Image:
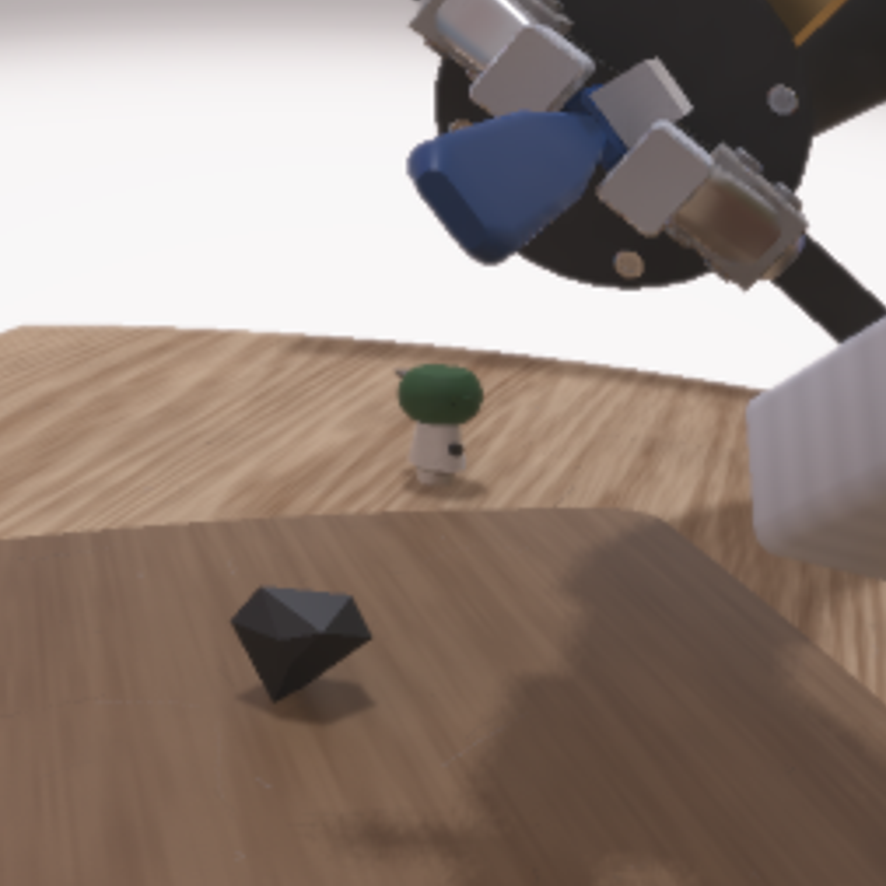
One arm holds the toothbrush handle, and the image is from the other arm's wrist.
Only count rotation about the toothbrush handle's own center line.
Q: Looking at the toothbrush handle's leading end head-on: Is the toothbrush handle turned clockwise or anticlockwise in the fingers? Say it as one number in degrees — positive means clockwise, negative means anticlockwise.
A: 16

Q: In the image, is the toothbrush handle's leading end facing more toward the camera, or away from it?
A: toward

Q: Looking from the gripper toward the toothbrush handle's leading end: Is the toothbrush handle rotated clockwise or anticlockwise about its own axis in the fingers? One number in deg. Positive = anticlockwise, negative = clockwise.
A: 16

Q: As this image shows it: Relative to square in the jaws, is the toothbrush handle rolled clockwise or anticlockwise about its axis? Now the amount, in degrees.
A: clockwise, 16 degrees

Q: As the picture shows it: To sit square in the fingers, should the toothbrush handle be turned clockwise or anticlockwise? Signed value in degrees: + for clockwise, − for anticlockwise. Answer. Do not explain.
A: -16
